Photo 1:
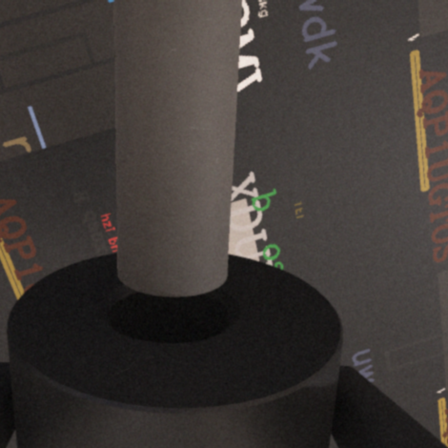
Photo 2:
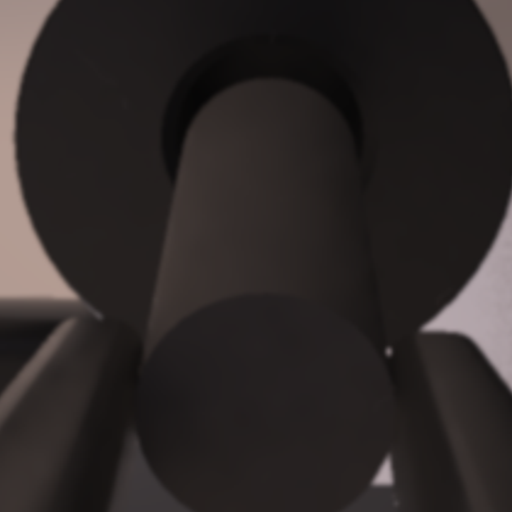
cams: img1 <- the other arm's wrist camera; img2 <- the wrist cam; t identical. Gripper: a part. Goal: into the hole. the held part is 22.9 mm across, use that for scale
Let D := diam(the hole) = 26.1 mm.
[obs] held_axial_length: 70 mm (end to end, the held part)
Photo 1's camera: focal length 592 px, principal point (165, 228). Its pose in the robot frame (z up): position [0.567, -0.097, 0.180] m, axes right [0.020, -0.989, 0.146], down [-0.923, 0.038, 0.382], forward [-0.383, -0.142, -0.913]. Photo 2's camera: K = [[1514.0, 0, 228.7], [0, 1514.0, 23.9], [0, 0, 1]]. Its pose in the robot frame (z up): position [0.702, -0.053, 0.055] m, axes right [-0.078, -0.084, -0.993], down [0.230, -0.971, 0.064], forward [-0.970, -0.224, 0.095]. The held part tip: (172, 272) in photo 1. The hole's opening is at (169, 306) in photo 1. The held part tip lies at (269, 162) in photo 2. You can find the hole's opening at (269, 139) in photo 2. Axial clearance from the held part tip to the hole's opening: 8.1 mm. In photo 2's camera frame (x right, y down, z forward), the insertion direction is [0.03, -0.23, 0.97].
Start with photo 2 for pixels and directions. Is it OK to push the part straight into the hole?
Yes. It's lined up and straight, so slide it straight in.

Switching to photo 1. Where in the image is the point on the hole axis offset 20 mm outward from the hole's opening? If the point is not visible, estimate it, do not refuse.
(170, 218)

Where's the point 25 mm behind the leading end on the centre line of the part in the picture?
(174, 155)

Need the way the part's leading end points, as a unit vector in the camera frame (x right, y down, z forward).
[-0.02, 0.94, 0.34]

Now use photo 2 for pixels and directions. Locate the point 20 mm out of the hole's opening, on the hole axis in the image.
(269, 188)

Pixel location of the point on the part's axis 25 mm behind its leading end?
(268, 230)

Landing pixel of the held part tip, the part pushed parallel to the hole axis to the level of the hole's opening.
(269, 143)

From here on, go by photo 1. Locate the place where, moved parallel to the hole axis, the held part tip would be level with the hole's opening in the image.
(171, 306)
